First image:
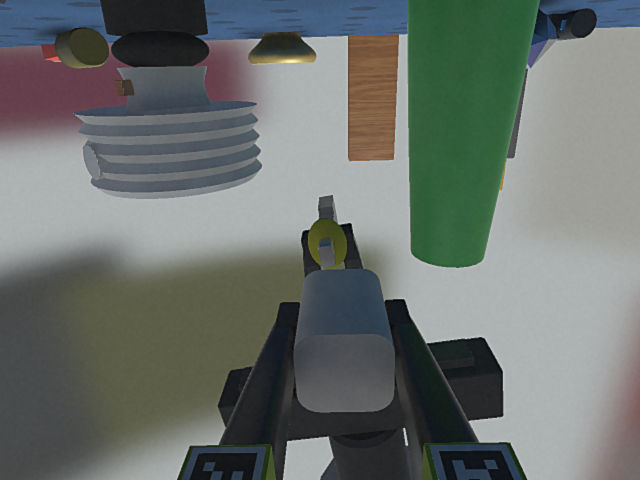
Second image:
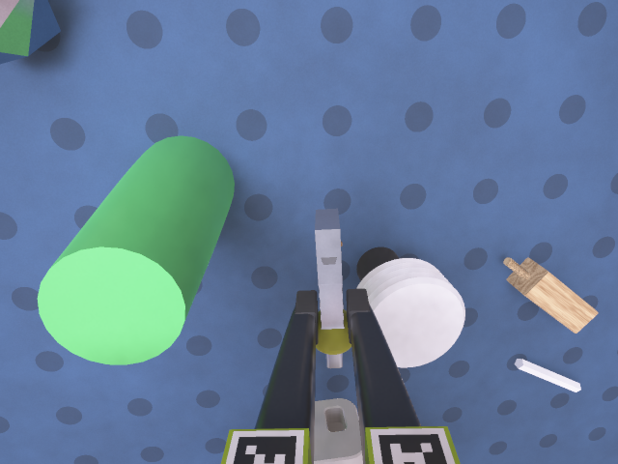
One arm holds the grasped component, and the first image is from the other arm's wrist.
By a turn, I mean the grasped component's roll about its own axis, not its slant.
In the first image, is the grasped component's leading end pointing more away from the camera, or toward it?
toward
